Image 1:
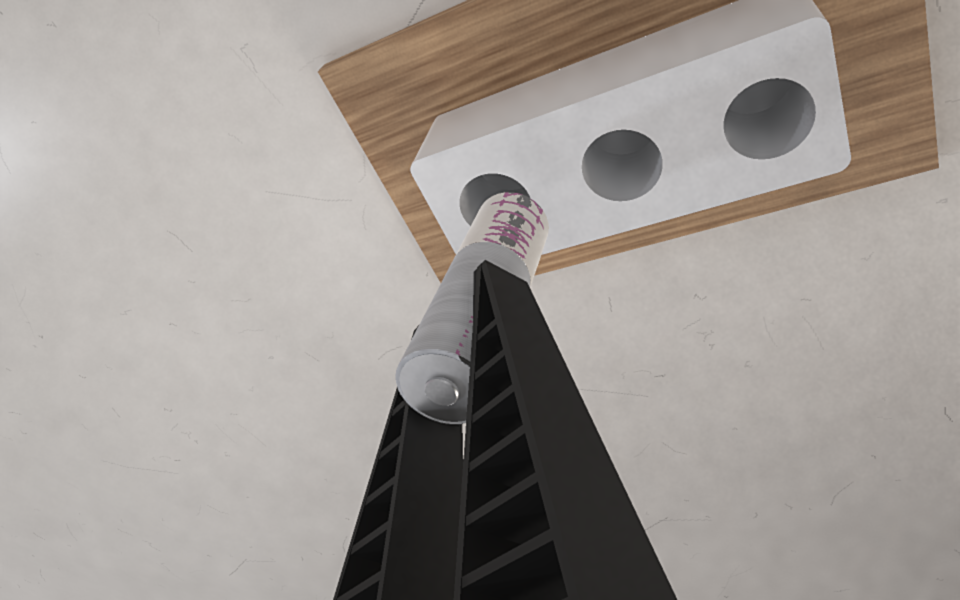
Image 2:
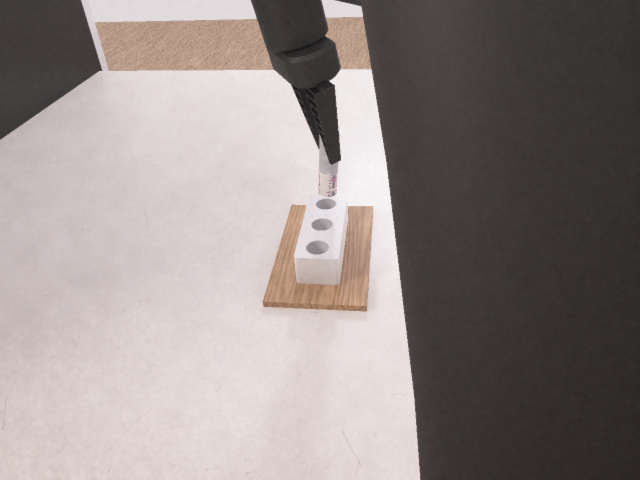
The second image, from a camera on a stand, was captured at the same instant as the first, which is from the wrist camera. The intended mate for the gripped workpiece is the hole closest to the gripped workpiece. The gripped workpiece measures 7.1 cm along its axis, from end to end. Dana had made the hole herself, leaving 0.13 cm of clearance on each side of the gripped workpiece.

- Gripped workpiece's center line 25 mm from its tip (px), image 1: (492, 271)
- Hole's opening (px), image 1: (495, 206)
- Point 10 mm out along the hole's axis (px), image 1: (490, 223)
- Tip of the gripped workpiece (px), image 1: (512, 224)
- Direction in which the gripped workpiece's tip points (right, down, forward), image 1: [0.25, -0.58, 0.78]
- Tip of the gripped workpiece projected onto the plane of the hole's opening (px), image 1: (521, 187)
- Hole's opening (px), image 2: (326, 204)
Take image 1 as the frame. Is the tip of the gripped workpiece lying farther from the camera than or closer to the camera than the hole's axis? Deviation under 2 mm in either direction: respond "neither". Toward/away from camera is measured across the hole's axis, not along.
Closer
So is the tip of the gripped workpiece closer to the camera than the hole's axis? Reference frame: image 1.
Yes
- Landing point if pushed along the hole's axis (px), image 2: (328, 209)
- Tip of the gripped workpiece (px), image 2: (327, 192)
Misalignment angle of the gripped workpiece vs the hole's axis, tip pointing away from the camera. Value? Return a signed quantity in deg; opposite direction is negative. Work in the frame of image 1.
1
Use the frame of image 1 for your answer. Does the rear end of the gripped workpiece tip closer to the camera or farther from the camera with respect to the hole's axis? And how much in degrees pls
1 degree closer
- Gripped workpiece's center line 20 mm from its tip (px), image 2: (328, 176)
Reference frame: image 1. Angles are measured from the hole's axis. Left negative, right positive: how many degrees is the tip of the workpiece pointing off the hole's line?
5°
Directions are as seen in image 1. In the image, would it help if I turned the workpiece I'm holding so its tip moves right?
No
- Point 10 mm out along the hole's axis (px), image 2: (325, 196)
